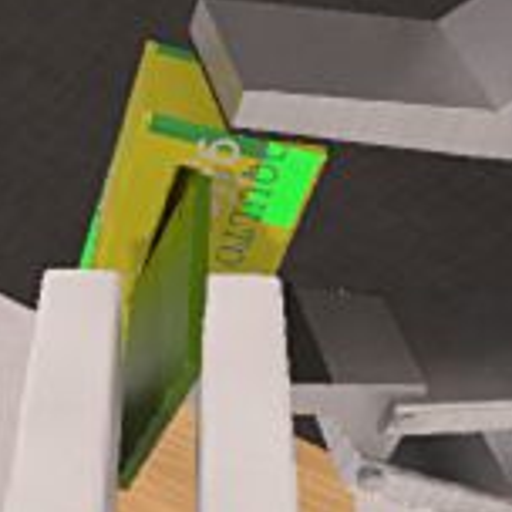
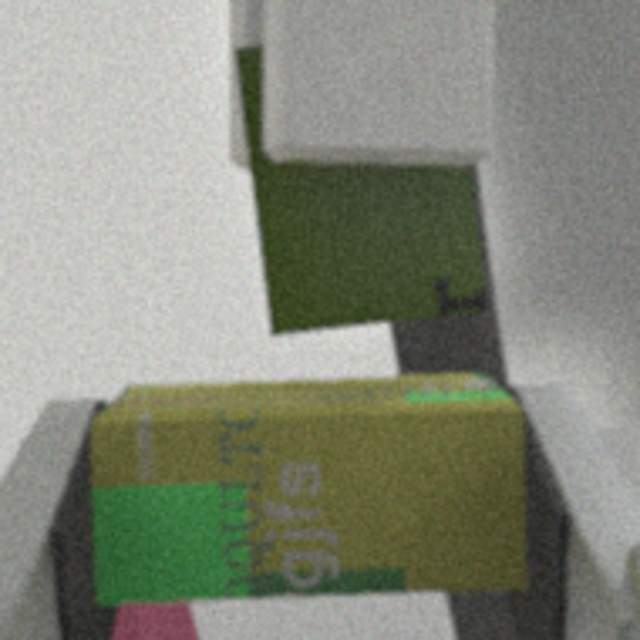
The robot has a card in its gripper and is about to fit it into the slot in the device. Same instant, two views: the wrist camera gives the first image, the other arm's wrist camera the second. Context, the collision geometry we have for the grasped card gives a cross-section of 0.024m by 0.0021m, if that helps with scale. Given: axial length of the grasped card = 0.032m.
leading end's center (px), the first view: (168, 239)
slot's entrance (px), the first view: (163, 242)
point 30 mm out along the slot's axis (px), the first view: (157, 396)
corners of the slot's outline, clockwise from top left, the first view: (178, 166), (199, 172), (149, 311), (129, 307)
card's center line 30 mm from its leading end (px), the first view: (156, 418)
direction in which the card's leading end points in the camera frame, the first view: [0.04, -0.73, 0.68]
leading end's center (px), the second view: (378, 323)
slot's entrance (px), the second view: (330, 385)
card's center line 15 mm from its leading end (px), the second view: (362, 188)
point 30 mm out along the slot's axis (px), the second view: (322, 112)
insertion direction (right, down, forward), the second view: [0.03, 1.00, 0.06]
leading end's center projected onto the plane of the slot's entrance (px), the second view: (380, 383)
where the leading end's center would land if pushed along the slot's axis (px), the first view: (169, 209)

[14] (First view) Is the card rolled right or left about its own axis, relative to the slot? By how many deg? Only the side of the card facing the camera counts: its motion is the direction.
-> right, 5 deg

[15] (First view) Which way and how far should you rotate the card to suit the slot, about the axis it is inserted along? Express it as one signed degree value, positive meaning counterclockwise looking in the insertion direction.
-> +5°

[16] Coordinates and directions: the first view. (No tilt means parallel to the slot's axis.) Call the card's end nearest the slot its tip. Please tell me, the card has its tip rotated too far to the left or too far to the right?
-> Too far to the right.

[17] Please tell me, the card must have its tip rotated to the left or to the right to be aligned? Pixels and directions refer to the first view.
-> To the left.

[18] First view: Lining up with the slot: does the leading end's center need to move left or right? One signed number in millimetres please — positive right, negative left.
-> -0.7

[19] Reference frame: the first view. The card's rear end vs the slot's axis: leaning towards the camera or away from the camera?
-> away

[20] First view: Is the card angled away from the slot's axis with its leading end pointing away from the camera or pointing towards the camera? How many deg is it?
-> towards, 5 deg

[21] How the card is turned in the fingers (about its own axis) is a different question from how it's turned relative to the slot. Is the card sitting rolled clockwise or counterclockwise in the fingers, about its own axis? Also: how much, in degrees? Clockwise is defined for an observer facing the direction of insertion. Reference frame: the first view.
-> clockwise, 20 deg

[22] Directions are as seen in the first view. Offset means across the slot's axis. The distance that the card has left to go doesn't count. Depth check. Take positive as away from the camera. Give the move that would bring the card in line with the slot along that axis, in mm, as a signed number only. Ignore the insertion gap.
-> +5.5

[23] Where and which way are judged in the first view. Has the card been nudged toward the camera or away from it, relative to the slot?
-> Toward it

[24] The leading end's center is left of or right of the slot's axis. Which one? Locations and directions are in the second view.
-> right
